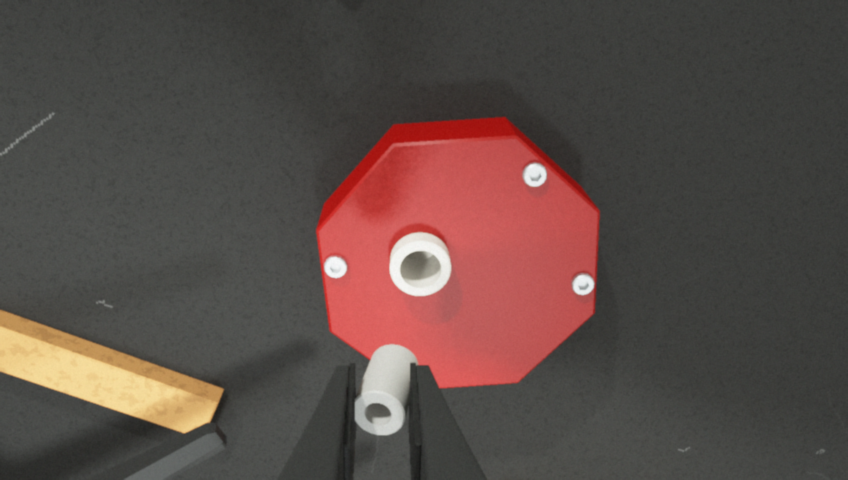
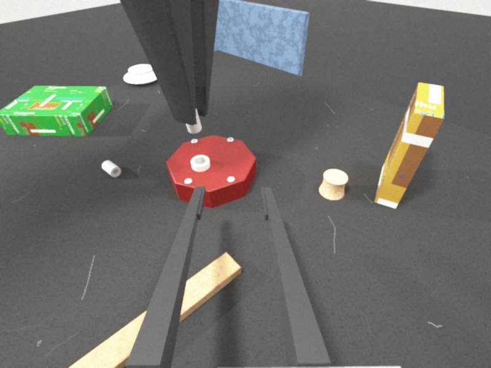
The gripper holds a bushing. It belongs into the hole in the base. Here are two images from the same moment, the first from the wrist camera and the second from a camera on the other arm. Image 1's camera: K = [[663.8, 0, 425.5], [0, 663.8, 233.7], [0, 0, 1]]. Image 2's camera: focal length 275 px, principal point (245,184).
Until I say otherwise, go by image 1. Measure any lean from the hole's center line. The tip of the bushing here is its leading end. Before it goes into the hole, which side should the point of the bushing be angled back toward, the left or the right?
It should be angled back toward the left.

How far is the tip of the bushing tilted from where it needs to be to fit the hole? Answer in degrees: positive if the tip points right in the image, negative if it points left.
+11°

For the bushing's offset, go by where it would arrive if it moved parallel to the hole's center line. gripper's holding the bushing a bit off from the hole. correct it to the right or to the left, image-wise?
to the right

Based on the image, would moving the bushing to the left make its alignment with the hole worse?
Yes

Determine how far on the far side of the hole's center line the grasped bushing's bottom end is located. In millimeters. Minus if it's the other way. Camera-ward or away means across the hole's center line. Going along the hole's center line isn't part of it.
5.0

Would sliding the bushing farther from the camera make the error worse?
Yes

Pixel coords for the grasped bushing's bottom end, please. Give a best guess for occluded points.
(394,365)

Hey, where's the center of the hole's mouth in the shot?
(420,269)

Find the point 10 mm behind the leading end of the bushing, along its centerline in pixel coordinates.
(385,391)

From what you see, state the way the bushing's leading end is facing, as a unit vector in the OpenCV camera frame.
[0.15, -0.39, 0.91]

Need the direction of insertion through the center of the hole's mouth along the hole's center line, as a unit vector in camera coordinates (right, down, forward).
[-0.04, -0.39, 0.92]

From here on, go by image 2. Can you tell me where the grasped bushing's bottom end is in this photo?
(194,128)

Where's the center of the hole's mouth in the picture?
(200,160)

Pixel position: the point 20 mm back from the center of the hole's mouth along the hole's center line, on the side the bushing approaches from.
(197,143)

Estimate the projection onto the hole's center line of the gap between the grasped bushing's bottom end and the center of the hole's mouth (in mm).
40.6 mm

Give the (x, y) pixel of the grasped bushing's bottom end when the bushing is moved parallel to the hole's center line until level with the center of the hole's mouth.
(200,166)

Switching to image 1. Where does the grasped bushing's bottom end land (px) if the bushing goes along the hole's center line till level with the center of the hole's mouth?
(395,285)
